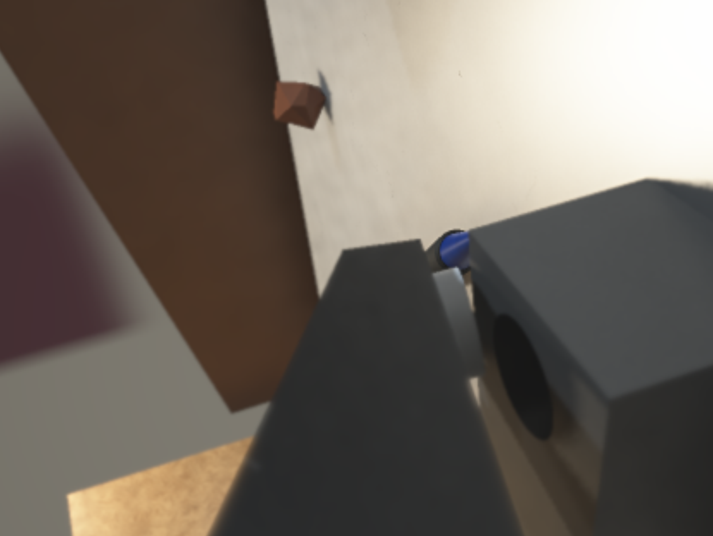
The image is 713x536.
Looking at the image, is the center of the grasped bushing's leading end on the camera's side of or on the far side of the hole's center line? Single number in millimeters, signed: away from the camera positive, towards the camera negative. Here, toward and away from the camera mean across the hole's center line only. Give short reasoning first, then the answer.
Leading end at (470, 321), hole at (520, 376)
Gap along the axis ≈ 1.9 mm
Pushed straight in, it lands at (481, 318)
Its miss has a component of 19.4 px away from the camera
Scale that way ≈ 2.01 px/mm
Offset = 19.4 / 2.01 = 9.7 mm
Final answer: 9.7

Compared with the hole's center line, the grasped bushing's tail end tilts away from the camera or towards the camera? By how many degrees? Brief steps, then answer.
Leading end at (470, 321)
10 mm back along its center line: (408, 337)
If it were straight, that would be at (410, 339)
The difference has a component of 2.1 px away from the camera
At about 1.16 px/mm, that's 2.1 / 1.16 = 1.8 mm
Its tail end leans asin(1.8 / 10) = 10° that way, so its leading end points towards the camera
Final answer: Away, 10 deg
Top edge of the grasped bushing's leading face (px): (456, 268)
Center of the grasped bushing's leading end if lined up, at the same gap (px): (508, 380)
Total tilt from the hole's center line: 11 deg
